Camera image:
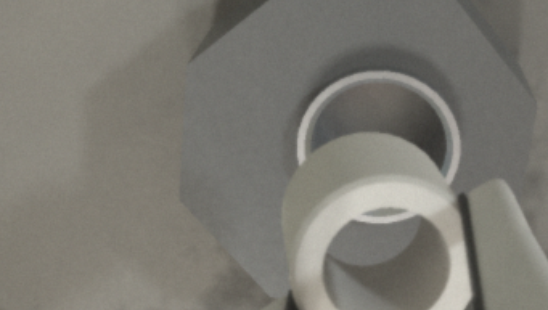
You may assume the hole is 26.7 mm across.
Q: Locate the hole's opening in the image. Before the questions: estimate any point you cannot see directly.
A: (378, 149)

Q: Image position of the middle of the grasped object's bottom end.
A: (366, 213)

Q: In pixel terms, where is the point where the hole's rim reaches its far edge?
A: (377, 211)

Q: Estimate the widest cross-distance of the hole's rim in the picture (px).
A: 136

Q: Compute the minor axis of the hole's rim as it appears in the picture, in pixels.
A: 126

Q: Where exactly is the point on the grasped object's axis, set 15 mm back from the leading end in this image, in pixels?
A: (380, 250)

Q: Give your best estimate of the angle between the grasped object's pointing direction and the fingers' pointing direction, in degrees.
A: 9.7

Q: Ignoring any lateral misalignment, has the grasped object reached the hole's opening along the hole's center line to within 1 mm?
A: No

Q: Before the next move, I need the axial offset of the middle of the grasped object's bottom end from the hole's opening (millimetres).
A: 40

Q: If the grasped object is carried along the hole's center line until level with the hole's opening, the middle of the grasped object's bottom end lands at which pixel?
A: (369, 125)

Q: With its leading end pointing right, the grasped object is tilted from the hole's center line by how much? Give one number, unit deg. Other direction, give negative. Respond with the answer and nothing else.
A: -8.3

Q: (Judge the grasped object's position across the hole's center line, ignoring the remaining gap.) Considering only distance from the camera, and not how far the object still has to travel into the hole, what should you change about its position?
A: Move it farther from the camera

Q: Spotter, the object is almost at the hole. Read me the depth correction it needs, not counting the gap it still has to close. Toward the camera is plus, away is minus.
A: -5 mm

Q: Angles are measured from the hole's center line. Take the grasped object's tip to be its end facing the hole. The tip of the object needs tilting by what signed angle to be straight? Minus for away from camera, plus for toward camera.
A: +4.7°

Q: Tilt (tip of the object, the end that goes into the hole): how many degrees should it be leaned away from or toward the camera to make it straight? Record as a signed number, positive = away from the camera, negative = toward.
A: -4.7°

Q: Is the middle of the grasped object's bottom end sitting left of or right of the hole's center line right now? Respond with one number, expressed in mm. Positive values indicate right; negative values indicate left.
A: -2

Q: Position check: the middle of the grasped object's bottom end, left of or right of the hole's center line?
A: Left
